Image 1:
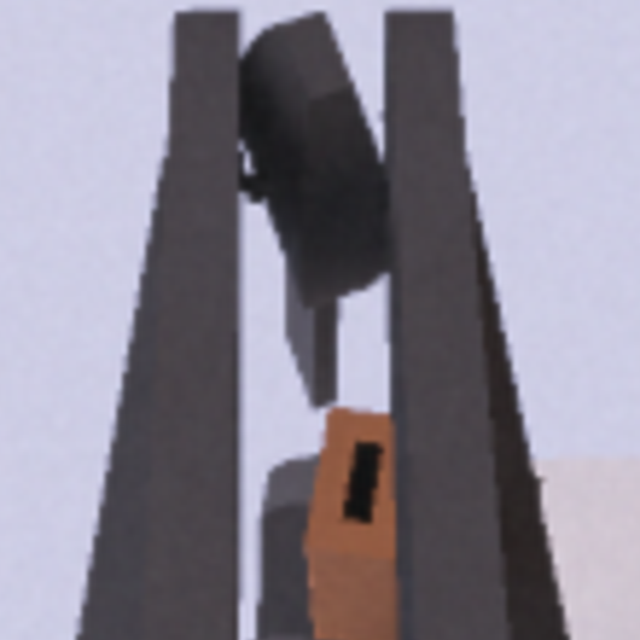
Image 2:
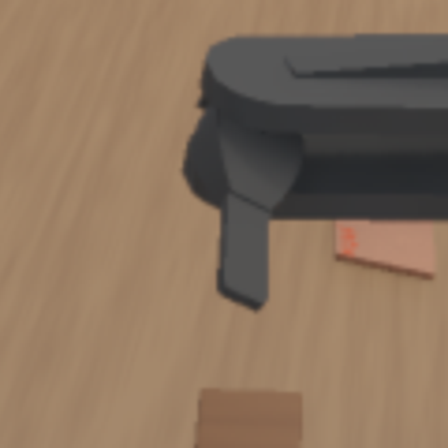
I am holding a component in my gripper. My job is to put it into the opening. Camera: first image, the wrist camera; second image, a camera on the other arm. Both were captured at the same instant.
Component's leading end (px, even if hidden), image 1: (310, 376)
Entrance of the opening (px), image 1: (363, 481)
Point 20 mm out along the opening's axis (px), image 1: (356, 345)
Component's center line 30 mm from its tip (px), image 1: (315, 127)
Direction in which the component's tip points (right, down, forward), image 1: [-0.01, 0.58, 0.82]
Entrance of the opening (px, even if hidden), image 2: (250, 415)
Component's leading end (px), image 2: (241, 300)
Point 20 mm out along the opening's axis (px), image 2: (257, 270)
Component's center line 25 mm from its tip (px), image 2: (248, 149)
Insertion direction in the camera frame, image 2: [-0.04, 0.58, -0.81]
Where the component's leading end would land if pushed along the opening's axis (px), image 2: (236, 388)
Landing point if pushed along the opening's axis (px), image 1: (317, 454)
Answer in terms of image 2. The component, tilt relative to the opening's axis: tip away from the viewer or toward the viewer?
Toward
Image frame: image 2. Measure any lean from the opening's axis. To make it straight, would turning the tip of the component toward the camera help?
No
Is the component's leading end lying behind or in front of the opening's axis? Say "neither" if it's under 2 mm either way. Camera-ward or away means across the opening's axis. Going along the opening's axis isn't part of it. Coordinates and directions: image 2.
In front
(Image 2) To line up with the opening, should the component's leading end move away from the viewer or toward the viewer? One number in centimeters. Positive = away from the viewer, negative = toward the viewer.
+0.28
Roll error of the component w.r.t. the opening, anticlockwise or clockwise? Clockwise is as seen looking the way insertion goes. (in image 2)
Anticlockwise
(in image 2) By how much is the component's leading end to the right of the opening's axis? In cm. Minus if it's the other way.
-0.12
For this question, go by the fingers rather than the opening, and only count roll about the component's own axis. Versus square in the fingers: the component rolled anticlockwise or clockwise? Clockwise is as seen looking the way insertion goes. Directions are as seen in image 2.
Anticlockwise
